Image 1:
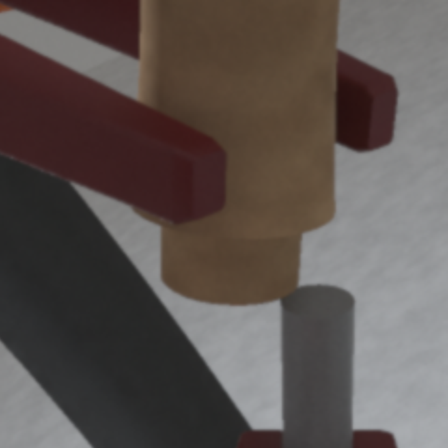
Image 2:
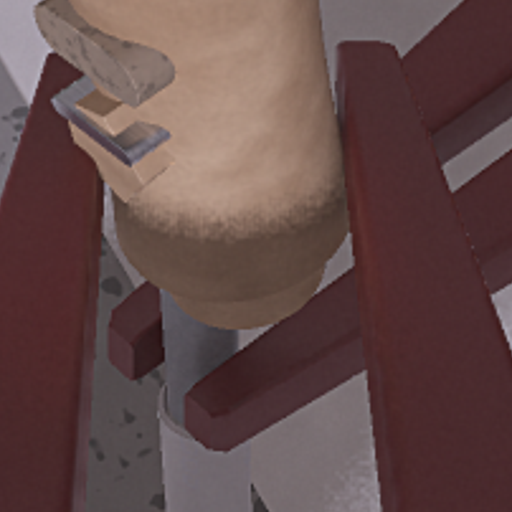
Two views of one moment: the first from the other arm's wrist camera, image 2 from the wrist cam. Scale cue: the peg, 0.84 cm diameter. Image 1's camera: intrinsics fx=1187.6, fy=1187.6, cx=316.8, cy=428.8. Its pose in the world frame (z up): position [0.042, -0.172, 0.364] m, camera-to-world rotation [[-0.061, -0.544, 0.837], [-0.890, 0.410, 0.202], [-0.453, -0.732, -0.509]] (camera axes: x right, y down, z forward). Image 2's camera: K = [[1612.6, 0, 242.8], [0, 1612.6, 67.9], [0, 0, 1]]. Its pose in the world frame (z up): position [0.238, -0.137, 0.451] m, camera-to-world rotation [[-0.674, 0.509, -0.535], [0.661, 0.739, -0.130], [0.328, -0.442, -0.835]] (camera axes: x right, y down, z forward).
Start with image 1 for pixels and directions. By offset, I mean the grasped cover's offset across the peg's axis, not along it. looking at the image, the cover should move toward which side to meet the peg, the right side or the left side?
the right side
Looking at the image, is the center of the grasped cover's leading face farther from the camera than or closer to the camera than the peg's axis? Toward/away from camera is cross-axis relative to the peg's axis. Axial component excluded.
farther
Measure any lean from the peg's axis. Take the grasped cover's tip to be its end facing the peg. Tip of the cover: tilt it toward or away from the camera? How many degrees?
Away, 5°
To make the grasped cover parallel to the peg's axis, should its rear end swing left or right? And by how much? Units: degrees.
left, 4 degrees
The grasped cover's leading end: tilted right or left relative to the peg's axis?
left
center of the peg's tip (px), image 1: (317, 300)
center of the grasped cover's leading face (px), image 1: (229, 280)
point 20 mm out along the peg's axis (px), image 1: (318, 126)
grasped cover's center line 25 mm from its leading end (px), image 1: (238, 52)
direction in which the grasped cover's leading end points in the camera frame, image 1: [-0.07, 0.88, 0.47]
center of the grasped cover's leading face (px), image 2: (245, 266)
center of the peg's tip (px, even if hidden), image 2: (195, 206)
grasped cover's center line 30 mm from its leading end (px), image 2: (203, 40)
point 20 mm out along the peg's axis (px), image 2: (189, 62)
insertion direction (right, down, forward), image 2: [0.01, 0.73, 0.68]
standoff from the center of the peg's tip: 1.3 mm
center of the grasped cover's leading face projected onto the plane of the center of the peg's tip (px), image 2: (245, 274)
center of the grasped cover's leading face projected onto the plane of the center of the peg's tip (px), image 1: (230, 290)
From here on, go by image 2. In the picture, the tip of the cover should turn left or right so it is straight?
left
